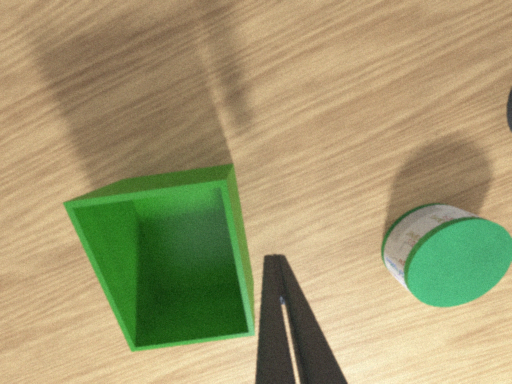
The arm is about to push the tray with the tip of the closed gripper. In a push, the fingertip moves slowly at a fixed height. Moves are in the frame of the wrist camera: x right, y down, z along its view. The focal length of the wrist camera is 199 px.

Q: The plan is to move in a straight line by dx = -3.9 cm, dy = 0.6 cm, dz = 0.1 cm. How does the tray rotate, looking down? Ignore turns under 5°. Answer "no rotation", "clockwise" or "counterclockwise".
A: no rotation
